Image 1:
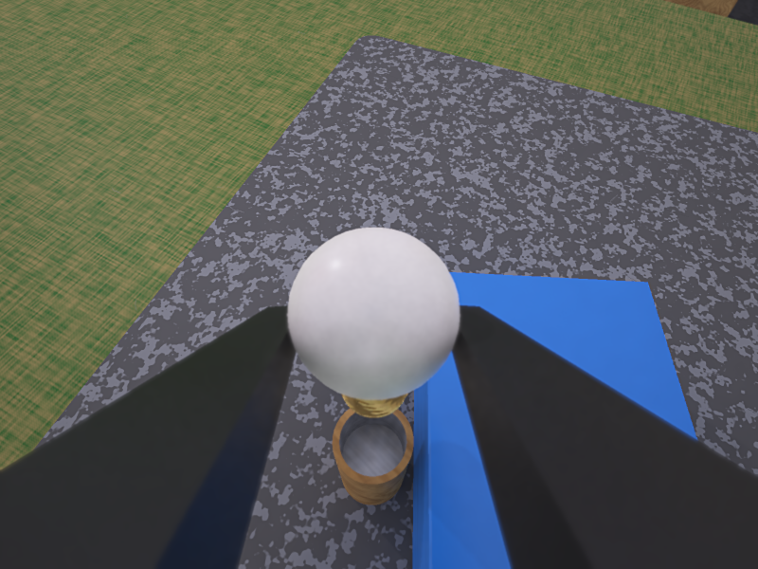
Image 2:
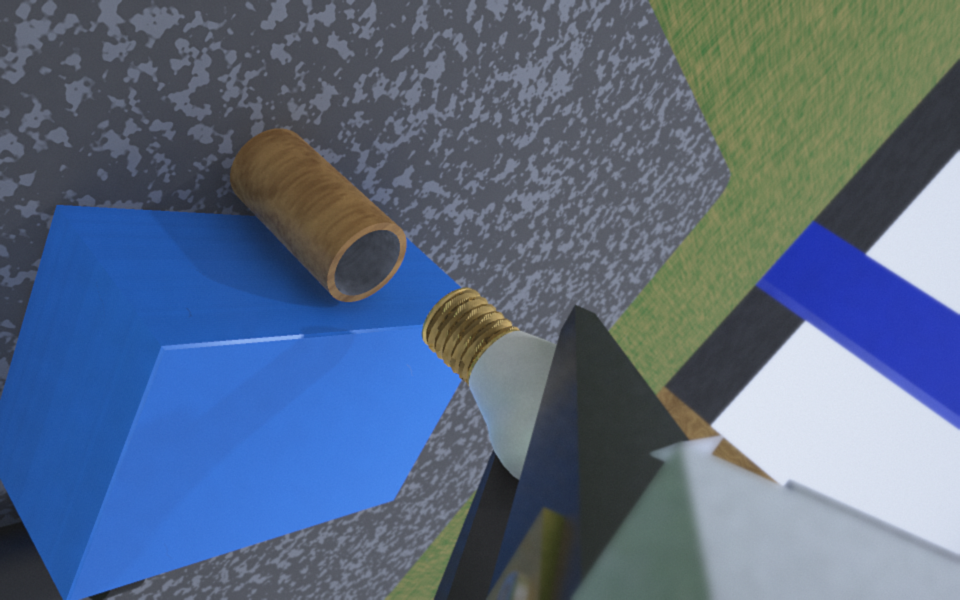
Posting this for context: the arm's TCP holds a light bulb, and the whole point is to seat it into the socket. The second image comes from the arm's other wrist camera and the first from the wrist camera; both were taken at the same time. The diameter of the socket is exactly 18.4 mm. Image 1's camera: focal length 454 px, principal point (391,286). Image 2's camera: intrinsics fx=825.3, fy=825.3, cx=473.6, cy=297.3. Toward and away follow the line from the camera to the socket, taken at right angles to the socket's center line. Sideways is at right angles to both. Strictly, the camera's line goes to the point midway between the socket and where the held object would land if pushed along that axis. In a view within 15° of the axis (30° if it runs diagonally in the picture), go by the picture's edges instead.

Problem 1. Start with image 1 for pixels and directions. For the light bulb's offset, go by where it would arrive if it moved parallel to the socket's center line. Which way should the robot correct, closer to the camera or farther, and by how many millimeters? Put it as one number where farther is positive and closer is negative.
-8.0 mm
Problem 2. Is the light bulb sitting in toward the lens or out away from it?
out
